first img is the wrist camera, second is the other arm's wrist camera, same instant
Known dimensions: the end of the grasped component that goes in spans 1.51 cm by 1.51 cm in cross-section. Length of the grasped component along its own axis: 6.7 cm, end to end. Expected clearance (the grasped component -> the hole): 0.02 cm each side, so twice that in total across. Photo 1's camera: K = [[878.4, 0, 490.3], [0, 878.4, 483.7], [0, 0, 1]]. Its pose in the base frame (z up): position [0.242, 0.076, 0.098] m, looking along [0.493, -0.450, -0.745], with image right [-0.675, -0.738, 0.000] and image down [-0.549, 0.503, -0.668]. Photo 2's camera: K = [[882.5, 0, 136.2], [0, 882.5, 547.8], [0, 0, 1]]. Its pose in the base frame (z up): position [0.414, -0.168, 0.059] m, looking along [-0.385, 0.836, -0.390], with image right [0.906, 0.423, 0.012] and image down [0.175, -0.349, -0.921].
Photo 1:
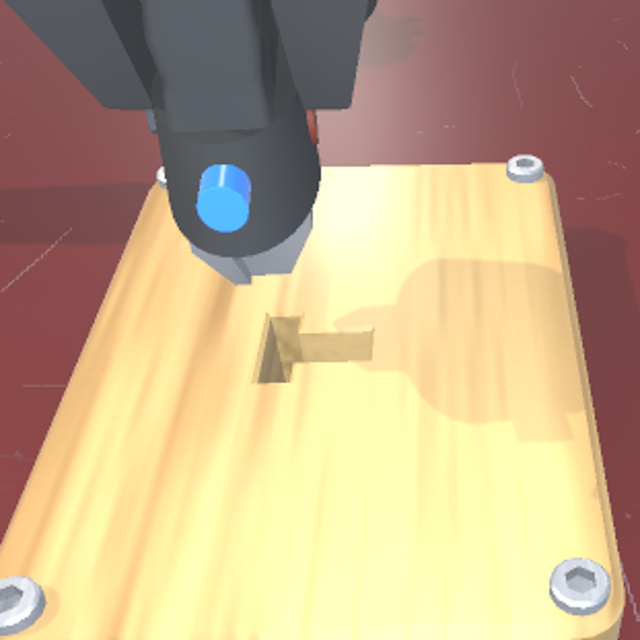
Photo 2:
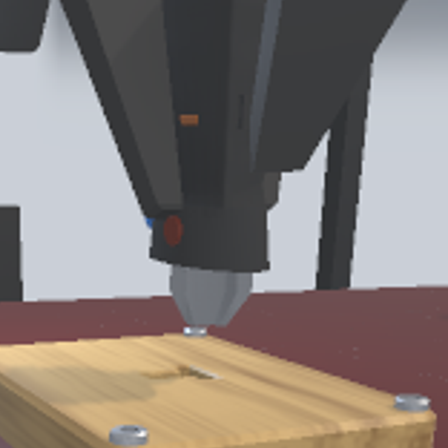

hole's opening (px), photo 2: (176, 373)
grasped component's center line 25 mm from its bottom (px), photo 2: (208, 209)
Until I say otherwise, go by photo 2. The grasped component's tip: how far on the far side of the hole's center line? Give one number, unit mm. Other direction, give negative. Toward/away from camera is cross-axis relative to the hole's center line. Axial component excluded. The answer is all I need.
+1
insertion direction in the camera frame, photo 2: [-0.01, 0.92, 0.39]
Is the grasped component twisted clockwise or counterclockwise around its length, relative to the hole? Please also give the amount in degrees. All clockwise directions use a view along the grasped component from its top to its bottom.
6° counterclockwise
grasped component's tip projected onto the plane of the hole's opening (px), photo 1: (279, 334)
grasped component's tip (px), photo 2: (204, 324)
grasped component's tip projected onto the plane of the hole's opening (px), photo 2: (202, 373)
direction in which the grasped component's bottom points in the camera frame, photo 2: [0.00, 0.91, 0.42]
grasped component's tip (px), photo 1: (264, 268)
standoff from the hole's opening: 12 mm
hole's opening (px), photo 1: (316, 344)
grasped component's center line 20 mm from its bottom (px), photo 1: (237, 128)
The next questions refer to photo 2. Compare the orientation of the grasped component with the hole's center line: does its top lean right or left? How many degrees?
0°
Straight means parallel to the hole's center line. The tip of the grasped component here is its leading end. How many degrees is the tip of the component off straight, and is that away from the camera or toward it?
2°, away from the camera
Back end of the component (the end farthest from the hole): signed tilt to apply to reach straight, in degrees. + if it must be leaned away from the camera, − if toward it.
2°
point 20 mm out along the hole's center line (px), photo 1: (293, 224)
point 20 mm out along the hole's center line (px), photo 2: (178, 286)
